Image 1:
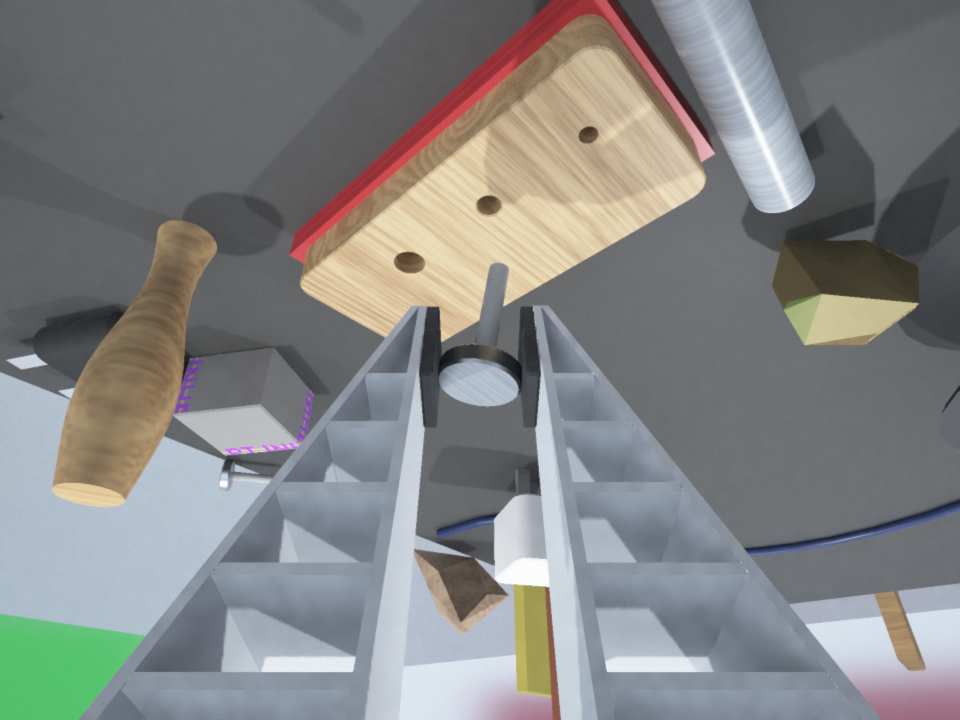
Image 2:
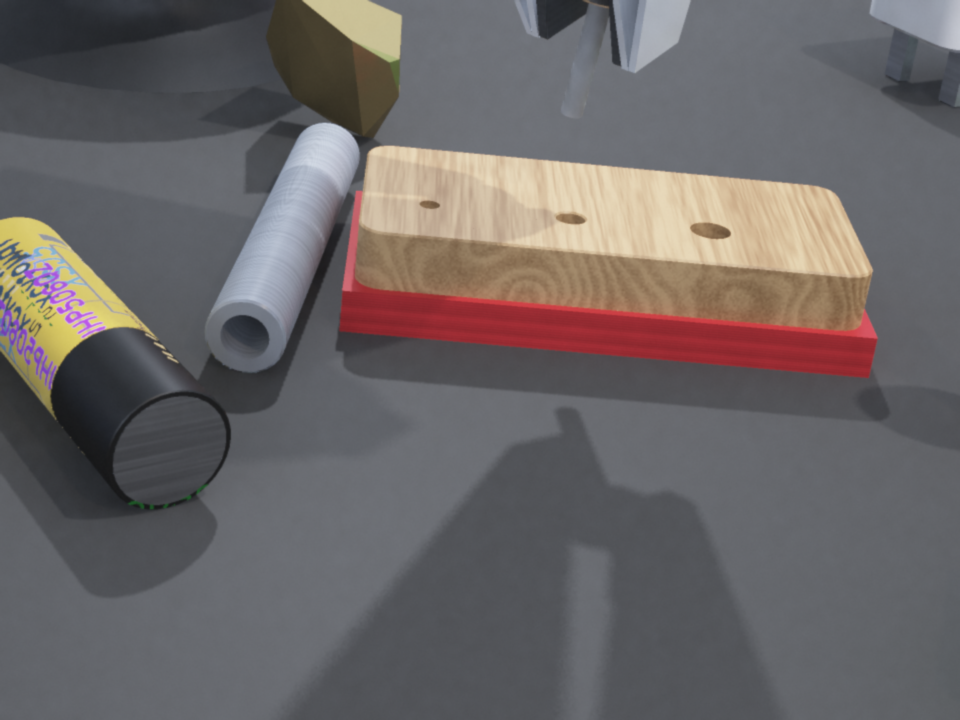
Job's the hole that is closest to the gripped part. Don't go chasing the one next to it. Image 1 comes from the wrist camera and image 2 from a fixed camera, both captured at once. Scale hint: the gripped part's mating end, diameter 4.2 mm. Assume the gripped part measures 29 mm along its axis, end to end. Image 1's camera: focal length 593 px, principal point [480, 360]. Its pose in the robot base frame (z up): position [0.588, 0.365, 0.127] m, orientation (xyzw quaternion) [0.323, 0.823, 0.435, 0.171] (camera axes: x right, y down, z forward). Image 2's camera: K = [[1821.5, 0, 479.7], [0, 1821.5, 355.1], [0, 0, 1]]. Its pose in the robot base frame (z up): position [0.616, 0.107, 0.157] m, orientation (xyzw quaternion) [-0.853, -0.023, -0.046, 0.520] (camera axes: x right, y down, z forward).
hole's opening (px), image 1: [488, 206]
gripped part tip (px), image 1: [499, 269]
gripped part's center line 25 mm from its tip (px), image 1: [481, 368]
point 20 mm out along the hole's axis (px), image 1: [489, 270]
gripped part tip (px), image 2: [571, 113]
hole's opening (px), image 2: [570, 217]
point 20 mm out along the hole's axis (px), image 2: [583, 121]
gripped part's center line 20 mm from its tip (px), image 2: [597, 16]
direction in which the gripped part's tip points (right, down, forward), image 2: [-0.21, 0.82, 0.54]
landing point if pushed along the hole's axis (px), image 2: [557, 216]
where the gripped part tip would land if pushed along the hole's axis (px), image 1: [497, 200]
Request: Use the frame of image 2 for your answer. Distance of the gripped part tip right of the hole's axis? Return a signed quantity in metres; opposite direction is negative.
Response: -0.0025
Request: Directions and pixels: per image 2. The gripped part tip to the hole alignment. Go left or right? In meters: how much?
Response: right, 0.0025 m
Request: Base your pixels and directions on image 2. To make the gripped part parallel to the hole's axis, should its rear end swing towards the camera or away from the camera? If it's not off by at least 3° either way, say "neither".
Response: away
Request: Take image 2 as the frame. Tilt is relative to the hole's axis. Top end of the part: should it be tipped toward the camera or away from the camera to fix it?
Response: away
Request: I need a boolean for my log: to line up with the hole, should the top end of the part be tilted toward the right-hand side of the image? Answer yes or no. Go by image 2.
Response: no
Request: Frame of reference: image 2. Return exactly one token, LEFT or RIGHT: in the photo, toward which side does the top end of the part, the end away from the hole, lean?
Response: RIGHT
